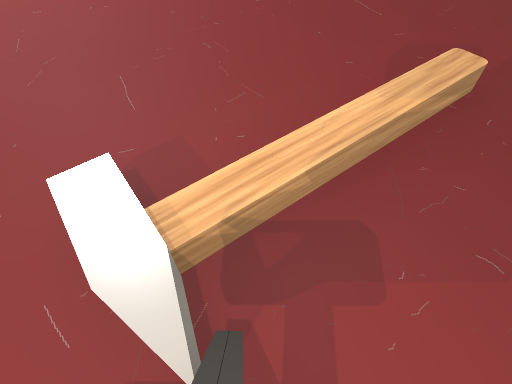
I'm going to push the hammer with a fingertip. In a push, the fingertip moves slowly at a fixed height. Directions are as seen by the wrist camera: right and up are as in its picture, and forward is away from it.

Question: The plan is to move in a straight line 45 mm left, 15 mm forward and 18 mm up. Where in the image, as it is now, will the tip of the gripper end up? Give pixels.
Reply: (109, 270)

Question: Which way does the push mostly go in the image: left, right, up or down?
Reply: left

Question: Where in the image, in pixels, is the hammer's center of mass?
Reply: (161, 230)

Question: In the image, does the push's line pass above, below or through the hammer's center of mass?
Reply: Below it

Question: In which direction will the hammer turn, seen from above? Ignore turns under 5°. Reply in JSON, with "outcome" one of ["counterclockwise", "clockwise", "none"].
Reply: {"outcome": "clockwise"}
